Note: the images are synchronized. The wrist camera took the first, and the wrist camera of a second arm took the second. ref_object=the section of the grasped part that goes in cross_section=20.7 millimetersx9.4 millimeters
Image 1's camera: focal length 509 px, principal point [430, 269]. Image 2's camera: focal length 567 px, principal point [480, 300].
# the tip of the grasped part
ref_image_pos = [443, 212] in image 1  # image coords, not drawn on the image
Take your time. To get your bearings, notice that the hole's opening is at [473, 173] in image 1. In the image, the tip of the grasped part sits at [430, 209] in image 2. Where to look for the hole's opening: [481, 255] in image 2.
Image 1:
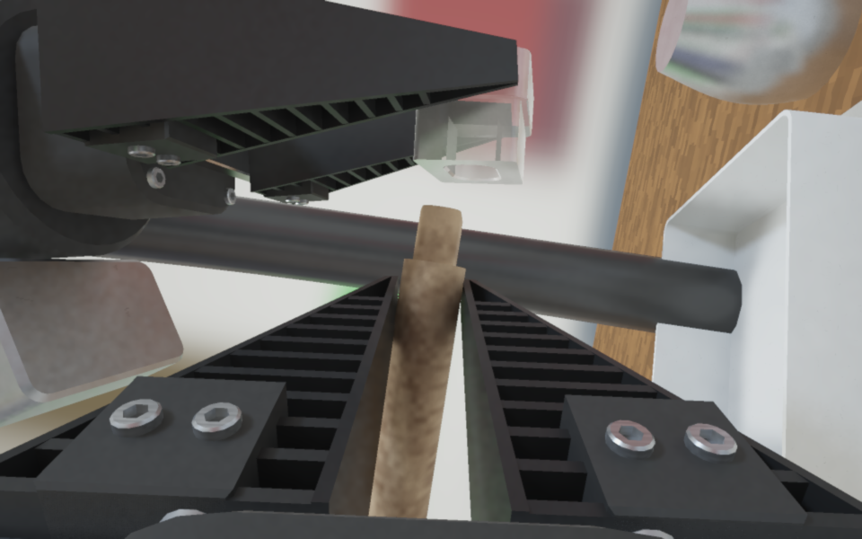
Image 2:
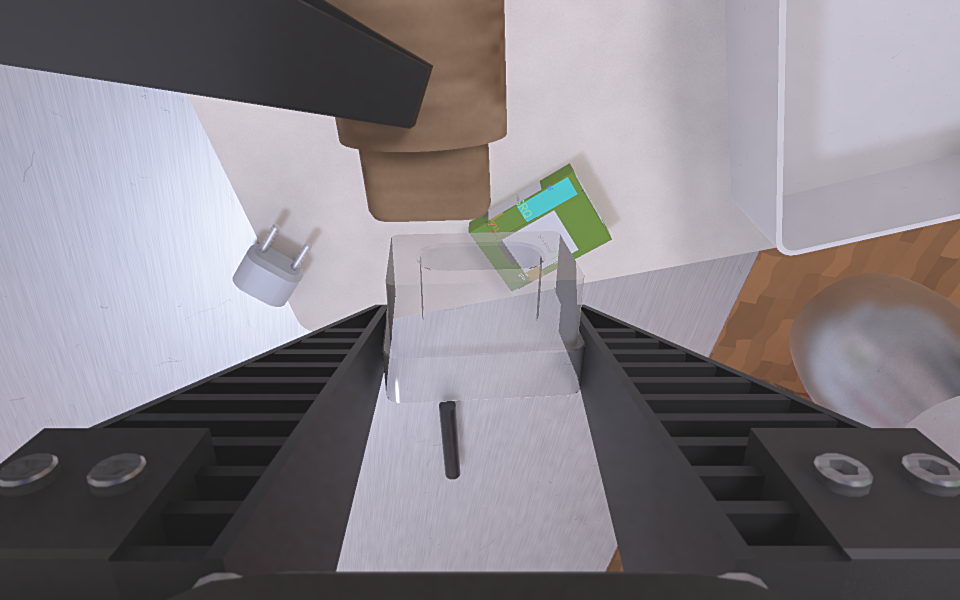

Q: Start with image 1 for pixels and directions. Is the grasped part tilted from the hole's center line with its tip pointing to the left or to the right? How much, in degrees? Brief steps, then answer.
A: Tip at [443, 212]
50 mm back along its center line: [410, 419]
If it were straight, that would be at [431, 418]
The difference has a component of 19.7 px to the left
At about 4.15 px/mm, that's 19.7 / 4.15 = 4.7 mm
Its rear end leans asin(4.7 / 50) = 5° that way, so its tip points to the right
=> 5° right

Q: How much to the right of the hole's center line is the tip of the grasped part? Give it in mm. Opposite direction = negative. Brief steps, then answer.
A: Tip at [443, 212], hole at [473, 173]
Gap along the axis ≈ 11.0 mm
Pushed straight in, it lands at [446, 166]
Its miss has a component of 27.8 px to the left
Scale that way ≈ 4.05 px/mm
Offset = 27.8 / 4.05 = 6.9 mm
=> -6.9

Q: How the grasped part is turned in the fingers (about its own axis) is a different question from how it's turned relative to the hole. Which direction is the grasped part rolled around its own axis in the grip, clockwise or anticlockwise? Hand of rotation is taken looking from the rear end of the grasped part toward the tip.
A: anticlockwise

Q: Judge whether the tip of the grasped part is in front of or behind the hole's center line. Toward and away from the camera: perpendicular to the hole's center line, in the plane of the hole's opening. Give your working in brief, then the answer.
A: Image 1: tip at [443, 212], hole at [473, 173]
Image 2: tip at [430, 209], hole at [481, 255]
Let g be the gap along the axis, d the offset away from image 1's camera, and s the offset to the right in image 1
s ≈ -6.9 mm
In image 1 it looks 9.5 mm out along the axis: 0.99 g + 0.16 d = 9.5
In image 2 it looks -8.7 mm across the axis (right is positive): 1.0 d + 0.08 s = -8.7
Solving: g = 10.9 mm, d = -8.1 mm
=> in front

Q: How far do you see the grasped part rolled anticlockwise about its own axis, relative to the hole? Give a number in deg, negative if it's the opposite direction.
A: -7

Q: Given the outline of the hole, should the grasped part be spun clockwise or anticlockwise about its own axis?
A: anticlockwise

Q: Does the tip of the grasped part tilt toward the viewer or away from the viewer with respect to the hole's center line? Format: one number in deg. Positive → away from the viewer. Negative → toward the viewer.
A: 3

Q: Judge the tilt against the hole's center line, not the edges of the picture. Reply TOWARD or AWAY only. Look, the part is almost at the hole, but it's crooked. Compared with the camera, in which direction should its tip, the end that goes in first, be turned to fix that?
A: TOWARD
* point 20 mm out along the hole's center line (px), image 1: [468, 251]
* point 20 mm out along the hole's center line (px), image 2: [482, 148]
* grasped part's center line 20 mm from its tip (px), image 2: [418, 87]
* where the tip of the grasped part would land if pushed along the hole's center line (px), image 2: [432, 268]

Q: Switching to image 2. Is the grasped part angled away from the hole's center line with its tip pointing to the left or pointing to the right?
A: right
